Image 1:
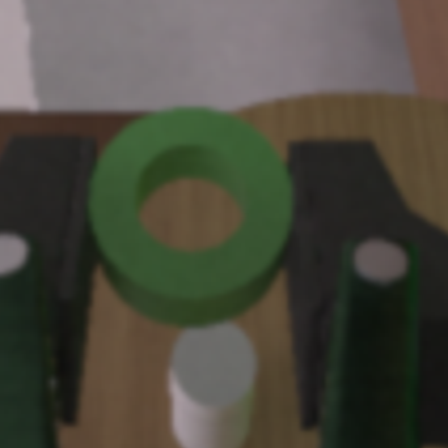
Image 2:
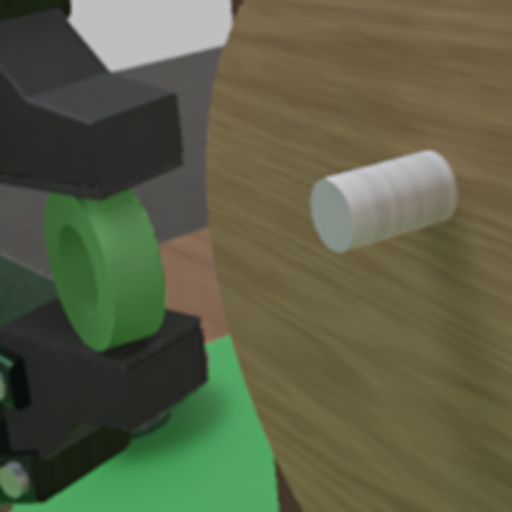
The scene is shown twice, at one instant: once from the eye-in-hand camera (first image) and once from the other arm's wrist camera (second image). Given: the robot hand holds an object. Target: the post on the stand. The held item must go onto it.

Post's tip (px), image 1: (213, 362)
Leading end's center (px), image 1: (190, 229)
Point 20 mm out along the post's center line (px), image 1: (217, 290)
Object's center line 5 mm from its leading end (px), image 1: (190, 205)
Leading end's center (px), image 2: (129, 255)
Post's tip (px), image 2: (331, 216)
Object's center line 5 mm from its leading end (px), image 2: (92, 265)
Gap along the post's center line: 32 mm
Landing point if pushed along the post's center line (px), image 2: (335, 197)
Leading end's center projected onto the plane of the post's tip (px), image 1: (189, 351)
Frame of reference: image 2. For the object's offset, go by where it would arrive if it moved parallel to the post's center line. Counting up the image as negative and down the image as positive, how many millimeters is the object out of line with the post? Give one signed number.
-2 mm
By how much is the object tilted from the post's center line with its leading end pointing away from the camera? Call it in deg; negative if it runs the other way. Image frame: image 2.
0
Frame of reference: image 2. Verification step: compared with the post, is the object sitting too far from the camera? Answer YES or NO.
NO
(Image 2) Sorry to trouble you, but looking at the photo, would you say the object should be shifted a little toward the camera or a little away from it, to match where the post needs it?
away
